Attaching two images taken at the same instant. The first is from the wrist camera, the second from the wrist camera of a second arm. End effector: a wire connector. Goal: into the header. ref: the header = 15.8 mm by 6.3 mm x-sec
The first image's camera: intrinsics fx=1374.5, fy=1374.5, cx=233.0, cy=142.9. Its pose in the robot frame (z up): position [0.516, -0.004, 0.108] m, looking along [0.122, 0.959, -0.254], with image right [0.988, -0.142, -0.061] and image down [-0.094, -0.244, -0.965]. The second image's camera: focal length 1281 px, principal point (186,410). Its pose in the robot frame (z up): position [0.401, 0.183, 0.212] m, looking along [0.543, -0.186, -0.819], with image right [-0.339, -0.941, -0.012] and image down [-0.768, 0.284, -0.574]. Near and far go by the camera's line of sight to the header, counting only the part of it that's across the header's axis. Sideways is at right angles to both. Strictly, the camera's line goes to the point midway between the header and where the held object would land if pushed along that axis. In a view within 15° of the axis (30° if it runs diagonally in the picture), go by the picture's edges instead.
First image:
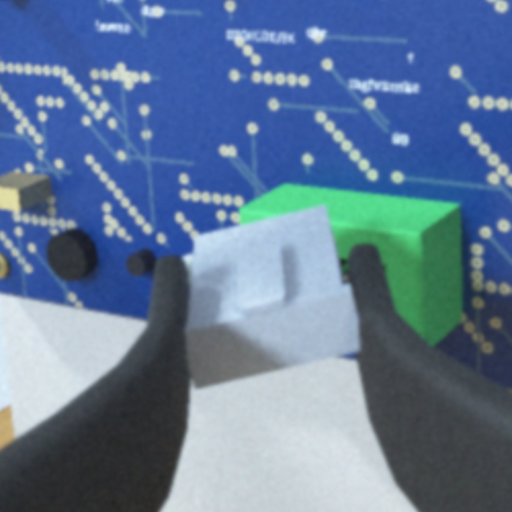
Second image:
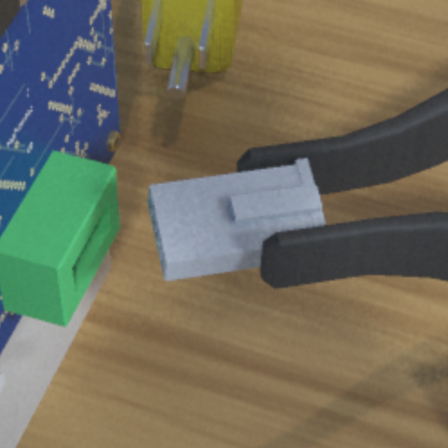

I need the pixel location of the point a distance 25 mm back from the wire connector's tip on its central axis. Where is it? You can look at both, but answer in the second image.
(305,211)
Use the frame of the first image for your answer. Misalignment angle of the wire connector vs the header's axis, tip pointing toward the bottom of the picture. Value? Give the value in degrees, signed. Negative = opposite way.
-18.8
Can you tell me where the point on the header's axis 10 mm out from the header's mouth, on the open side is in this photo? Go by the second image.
(146,262)
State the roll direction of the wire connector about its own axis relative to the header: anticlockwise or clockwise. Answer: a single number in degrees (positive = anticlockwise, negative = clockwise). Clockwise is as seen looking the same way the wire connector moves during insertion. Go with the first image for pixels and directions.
10.8
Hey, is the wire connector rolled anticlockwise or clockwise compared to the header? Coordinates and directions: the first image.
Anticlockwise
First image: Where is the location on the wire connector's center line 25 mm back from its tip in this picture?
(271,332)
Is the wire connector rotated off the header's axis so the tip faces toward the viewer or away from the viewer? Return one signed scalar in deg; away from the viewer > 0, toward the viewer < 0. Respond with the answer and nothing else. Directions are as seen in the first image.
26.2
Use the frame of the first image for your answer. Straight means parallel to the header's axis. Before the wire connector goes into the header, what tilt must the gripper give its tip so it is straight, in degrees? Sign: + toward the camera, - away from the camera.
+26.2°
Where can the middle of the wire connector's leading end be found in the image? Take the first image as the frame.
(266,242)
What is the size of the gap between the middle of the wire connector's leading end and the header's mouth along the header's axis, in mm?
12.3 mm
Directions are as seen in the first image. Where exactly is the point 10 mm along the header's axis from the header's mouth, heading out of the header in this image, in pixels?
(286,309)
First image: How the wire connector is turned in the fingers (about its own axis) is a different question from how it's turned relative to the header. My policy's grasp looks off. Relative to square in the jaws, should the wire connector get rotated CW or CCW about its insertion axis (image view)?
CW
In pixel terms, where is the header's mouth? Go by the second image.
(91,247)
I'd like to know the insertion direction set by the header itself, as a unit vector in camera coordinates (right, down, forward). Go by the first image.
[0.53, -0.25, 0.81]
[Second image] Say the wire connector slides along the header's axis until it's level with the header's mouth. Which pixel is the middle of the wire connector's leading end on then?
(86,214)
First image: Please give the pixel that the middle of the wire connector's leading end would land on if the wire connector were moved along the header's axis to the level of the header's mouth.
(318,210)
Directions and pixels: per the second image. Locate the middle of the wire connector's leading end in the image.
(156,233)
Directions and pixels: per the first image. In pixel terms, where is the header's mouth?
(327,280)
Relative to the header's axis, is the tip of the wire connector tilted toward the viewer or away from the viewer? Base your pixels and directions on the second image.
Toward
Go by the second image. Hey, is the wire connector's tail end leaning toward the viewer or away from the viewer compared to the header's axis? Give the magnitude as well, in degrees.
Away, 22.6°
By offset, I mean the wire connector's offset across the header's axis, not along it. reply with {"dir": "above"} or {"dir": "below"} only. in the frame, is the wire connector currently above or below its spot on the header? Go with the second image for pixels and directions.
{"dir": "above"}
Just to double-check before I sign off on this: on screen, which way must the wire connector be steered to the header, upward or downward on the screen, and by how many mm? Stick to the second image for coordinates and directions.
Downward, 5.0 mm
